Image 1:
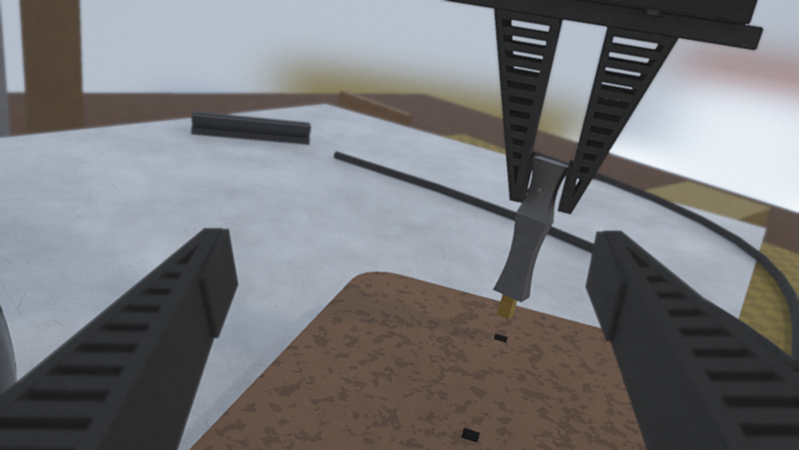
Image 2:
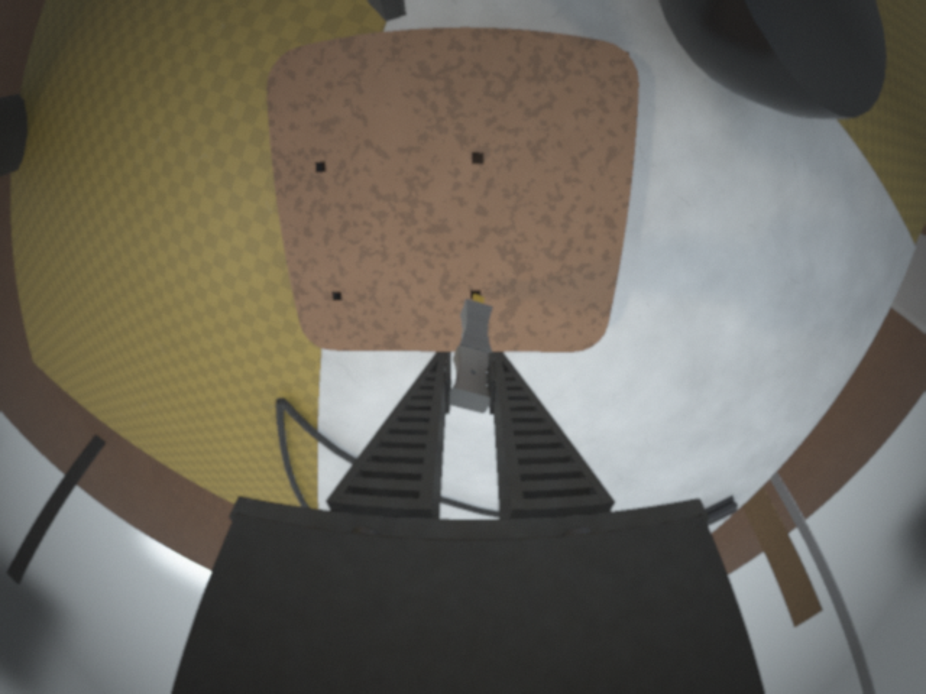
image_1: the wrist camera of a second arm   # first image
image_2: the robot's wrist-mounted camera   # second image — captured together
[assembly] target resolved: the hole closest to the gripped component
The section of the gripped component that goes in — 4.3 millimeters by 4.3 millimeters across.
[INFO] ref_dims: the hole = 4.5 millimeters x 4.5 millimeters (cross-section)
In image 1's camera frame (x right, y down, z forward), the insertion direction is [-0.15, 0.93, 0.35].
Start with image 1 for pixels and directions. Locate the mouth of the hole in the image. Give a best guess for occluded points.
(500, 338)

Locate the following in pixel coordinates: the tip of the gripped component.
(504, 315)

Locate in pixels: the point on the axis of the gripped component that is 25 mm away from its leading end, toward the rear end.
(525, 246)

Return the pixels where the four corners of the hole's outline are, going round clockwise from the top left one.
(495, 333), (508, 336), (506, 342), (493, 339)

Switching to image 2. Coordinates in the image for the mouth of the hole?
(475, 294)

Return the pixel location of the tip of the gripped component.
(477, 299)

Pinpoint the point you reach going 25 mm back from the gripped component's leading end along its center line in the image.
(474, 337)

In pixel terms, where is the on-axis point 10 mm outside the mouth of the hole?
(476, 305)

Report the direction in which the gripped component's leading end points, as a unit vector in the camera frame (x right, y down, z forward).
[0.07, -0.61, 0.79]

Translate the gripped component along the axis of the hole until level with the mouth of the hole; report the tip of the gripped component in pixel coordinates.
(476, 289)

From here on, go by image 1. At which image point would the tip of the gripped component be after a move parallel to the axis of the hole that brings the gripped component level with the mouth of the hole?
(498, 340)

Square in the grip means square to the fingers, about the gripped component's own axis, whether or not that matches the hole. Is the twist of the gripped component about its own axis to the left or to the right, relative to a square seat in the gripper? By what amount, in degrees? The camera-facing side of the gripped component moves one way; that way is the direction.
Unclear from this view: probably between 22° left and 14° right. A closer look or another angle would help.

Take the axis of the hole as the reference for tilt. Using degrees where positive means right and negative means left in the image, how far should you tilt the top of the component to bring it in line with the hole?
-4°

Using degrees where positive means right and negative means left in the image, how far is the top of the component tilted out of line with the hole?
4°

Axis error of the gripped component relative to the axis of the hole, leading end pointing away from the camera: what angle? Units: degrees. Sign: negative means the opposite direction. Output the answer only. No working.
-5

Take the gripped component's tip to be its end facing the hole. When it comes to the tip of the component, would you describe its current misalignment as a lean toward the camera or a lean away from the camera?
Toward

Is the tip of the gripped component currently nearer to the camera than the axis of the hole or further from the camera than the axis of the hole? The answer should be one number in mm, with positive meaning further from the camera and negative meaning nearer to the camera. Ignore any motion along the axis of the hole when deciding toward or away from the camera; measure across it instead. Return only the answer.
-2.3

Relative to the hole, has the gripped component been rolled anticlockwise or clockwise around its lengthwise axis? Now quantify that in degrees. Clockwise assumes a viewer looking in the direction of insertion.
Unclear from this view: somewhere between 31° clockwise and 6° anticlockwise. A closer look or another angle would help.

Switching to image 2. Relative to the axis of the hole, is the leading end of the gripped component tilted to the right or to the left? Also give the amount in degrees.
4° right
